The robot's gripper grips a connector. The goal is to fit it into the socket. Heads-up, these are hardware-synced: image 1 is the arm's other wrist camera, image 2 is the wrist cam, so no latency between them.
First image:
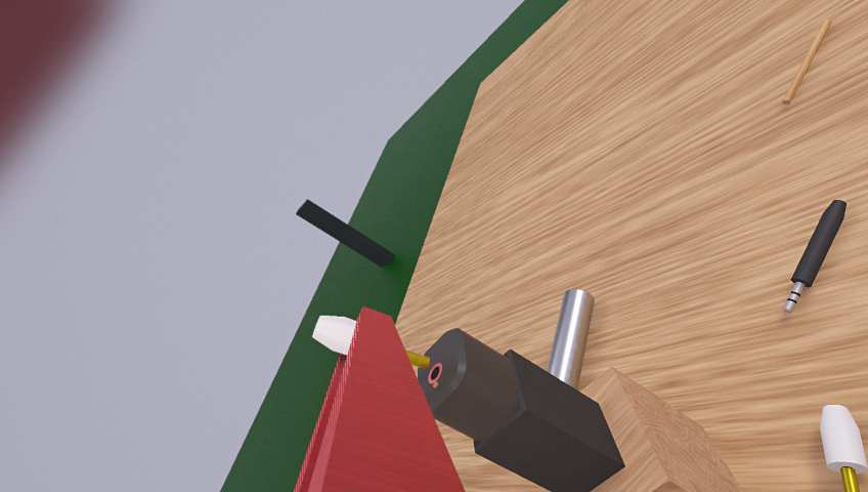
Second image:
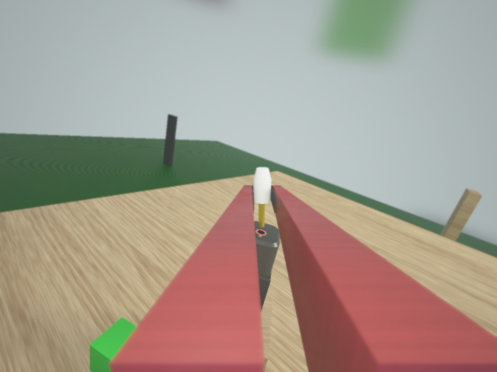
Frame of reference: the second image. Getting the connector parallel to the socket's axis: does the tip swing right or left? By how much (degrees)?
13° left
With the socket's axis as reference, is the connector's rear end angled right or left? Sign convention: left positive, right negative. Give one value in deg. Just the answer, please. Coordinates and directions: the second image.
13
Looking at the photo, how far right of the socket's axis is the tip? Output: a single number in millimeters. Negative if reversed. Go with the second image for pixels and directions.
-1
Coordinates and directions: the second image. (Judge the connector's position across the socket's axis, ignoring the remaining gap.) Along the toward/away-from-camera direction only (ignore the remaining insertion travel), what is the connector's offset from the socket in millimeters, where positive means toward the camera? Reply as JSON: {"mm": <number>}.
{"mm": -4}
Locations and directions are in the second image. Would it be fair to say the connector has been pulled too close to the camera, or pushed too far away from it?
pushed
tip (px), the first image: (428, 363)
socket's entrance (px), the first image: (435, 373)
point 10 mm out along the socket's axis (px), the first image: (410, 359)
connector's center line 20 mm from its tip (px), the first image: (372, 344)
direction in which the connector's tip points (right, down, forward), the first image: [0.90, 0.36, 0.24]
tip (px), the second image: (261, 226)
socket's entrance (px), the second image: (261, 232)
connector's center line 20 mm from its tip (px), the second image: (261, 197)
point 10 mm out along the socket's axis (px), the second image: (264, 218)
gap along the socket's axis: 2 mm
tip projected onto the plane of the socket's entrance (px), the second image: (260, 229)
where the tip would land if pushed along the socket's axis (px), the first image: (433, 366)
